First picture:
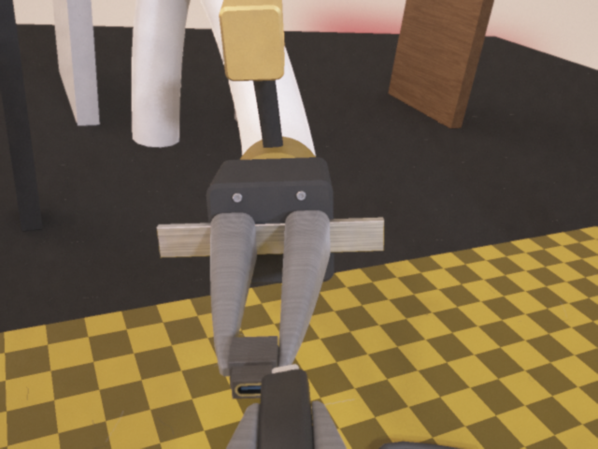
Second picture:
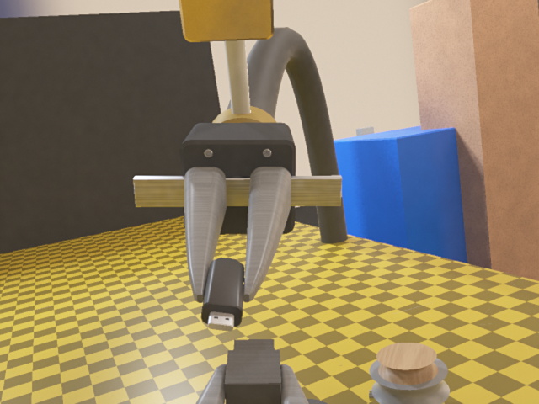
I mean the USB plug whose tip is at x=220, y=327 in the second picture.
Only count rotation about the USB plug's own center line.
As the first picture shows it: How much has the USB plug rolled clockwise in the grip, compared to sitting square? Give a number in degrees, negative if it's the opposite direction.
-9
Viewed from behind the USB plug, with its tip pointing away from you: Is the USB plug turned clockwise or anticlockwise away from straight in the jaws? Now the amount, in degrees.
9 degrees anticlockwise
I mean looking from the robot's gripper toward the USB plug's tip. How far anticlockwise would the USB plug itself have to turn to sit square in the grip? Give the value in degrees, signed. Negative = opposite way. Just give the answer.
-9
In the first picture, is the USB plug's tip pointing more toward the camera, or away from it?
Away
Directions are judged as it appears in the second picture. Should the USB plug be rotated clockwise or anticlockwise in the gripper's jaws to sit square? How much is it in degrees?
9 degrees anticlockwise
